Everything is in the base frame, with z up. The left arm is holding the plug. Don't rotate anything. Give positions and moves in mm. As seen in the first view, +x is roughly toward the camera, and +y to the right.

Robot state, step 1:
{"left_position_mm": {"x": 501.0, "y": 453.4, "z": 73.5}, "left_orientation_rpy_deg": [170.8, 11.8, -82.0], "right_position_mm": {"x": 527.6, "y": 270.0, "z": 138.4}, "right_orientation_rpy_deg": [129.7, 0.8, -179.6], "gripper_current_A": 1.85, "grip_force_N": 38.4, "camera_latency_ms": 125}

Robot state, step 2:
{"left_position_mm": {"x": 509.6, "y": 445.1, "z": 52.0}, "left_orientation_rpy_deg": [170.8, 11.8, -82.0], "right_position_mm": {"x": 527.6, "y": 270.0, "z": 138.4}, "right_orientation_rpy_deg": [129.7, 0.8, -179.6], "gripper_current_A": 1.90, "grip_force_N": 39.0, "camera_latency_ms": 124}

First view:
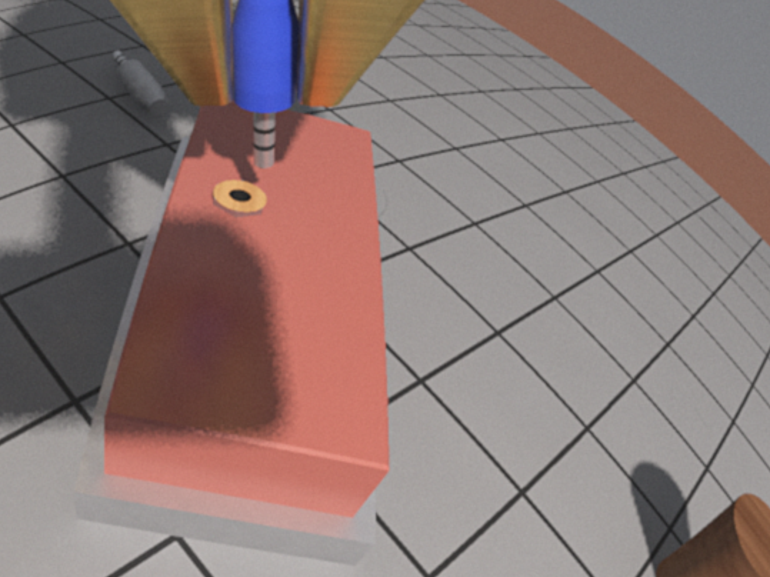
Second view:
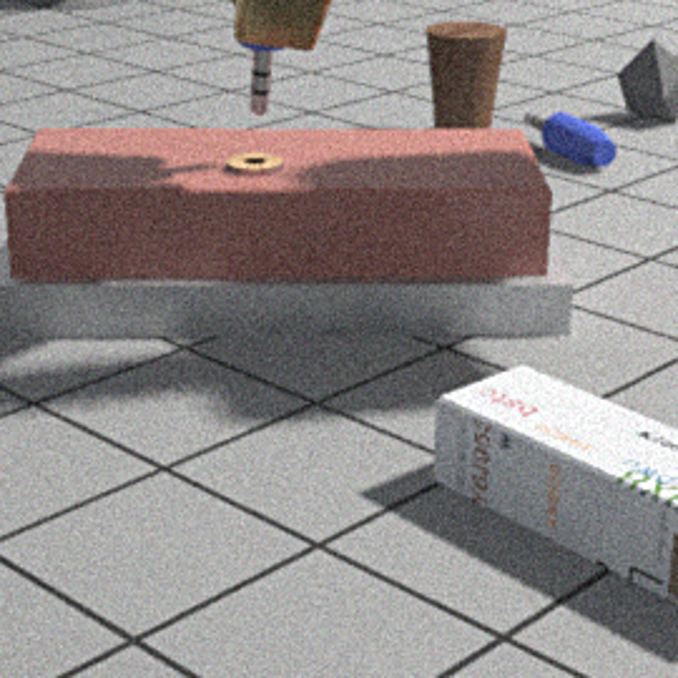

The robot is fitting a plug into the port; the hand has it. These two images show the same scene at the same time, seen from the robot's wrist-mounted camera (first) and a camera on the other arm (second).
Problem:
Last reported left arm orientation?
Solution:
[170.8, 11.8, -82.0]

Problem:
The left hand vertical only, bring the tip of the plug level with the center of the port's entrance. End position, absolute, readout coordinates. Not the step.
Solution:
{"x": 509.6, "y": 445.1, "z": 43.7}
